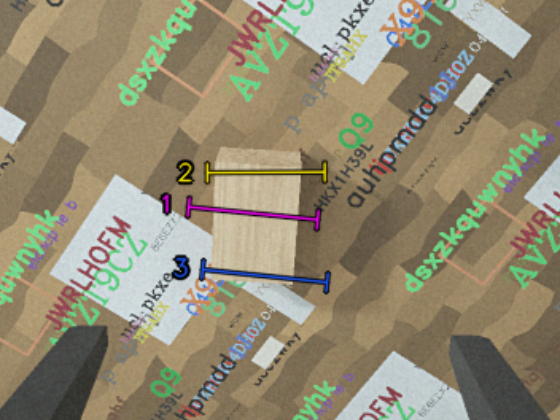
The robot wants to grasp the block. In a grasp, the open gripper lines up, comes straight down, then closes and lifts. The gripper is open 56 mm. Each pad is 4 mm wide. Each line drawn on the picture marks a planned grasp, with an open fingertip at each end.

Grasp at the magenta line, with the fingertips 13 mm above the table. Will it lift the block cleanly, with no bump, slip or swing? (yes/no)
yes
